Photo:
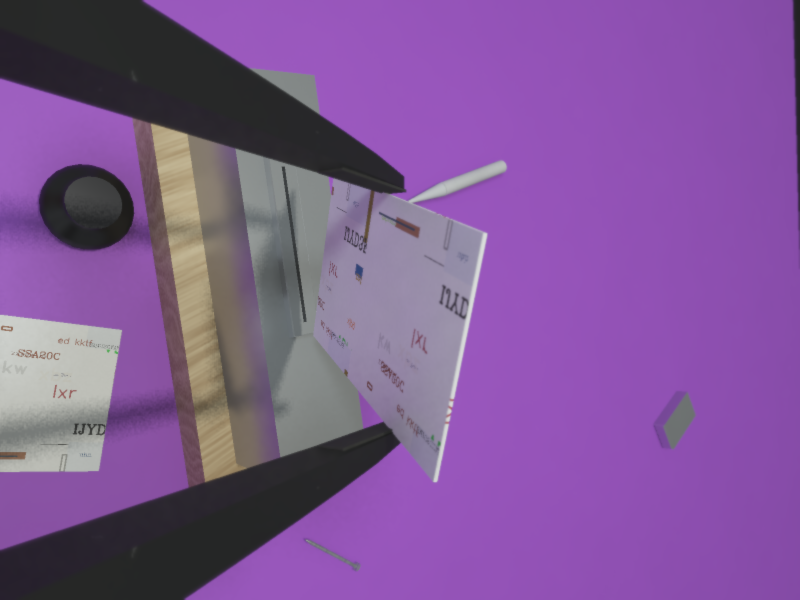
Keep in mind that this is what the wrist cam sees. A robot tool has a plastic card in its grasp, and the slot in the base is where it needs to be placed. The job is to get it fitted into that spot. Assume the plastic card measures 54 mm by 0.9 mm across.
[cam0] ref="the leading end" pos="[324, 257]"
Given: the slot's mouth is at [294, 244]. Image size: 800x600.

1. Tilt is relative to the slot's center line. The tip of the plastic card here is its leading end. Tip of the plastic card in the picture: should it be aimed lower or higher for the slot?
lower
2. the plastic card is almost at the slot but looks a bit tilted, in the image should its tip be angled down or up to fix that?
its tip should be angled down.
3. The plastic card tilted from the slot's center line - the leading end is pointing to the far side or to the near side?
Far side
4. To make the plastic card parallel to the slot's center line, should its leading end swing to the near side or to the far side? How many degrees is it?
16.3 deg to the near side
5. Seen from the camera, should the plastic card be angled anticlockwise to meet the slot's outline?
Yes
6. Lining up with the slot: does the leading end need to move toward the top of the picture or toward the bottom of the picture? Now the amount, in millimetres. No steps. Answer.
6.1 mm up
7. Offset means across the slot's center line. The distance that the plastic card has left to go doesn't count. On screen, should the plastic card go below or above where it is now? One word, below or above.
above
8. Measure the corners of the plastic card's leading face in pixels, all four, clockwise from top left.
[333, 176], [336, 177], [316, 331], [313, 331]
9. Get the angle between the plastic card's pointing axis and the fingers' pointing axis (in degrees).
56.5
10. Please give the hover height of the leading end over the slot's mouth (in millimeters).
19.8
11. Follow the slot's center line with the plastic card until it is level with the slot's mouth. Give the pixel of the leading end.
[295, 262]
